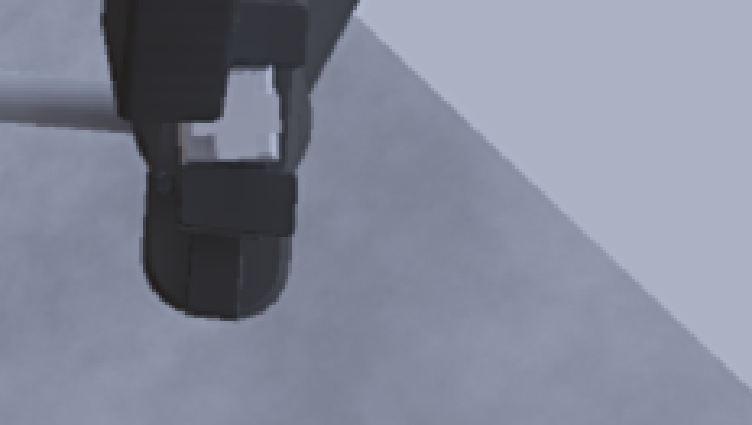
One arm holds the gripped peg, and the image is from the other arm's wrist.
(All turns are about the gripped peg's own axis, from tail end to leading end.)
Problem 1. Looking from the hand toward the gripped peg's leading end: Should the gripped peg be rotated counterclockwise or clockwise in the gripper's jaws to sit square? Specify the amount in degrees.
Counterclockwise, 8°
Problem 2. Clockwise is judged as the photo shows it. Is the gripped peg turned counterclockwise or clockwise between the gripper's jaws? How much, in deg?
Counterclockwise, 8°
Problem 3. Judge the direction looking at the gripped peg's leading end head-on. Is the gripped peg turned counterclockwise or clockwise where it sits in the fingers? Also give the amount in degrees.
Counterclockwise, 8°
